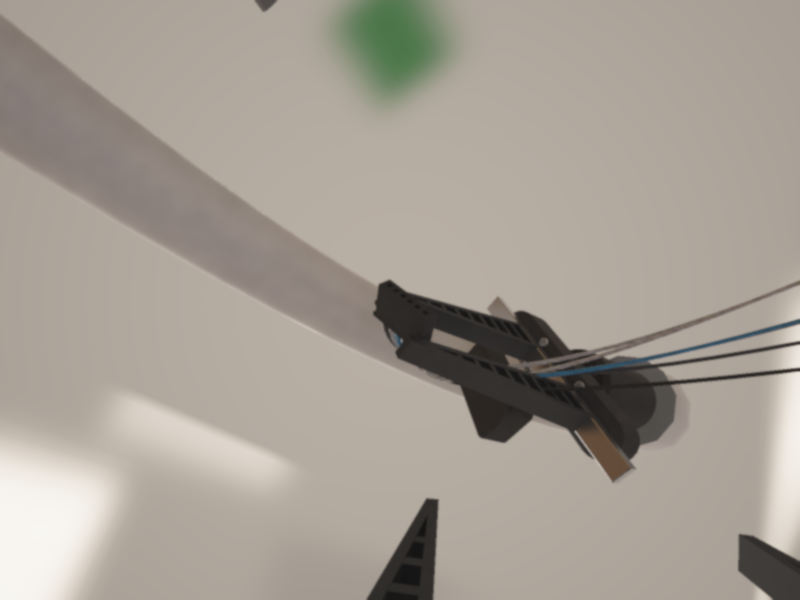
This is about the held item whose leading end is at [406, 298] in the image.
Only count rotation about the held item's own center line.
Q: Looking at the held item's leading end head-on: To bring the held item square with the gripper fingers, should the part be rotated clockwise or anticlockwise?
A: clockwise

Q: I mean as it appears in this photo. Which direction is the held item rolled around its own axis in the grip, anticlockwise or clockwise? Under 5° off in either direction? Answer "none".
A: anticlockwise

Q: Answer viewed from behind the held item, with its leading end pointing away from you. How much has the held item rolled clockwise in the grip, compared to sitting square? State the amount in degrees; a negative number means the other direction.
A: 25

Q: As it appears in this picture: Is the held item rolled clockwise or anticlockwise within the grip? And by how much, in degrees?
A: 25° anticlockwise
